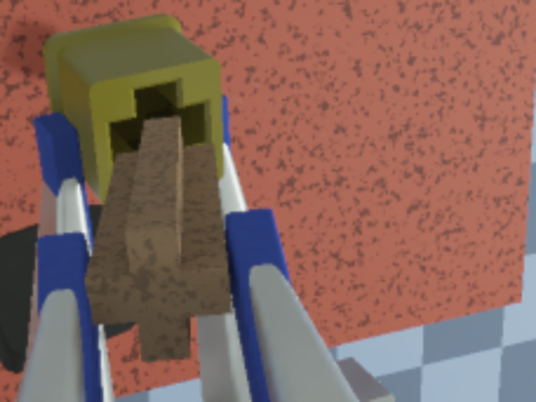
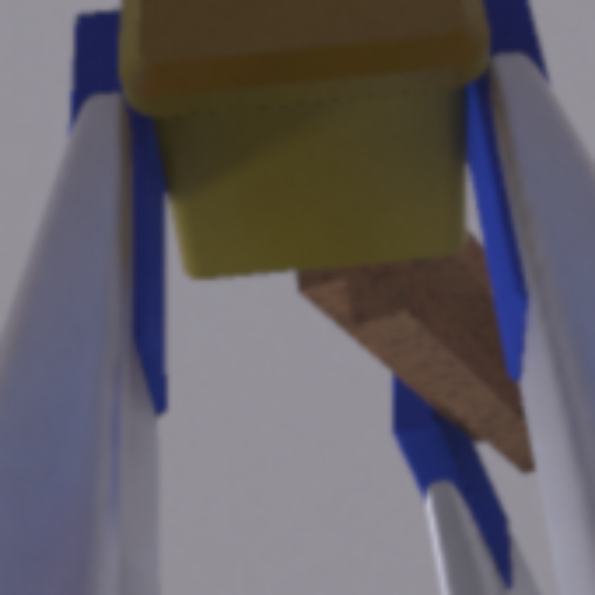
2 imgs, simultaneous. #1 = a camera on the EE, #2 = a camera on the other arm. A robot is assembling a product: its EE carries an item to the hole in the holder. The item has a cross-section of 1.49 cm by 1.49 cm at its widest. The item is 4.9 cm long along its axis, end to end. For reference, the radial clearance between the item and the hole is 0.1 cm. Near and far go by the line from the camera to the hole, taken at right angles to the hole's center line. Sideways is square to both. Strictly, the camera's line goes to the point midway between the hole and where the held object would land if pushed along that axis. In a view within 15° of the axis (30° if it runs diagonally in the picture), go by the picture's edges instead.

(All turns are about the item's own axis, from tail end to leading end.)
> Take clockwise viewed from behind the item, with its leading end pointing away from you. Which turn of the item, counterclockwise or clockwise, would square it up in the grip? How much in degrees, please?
0 degrees
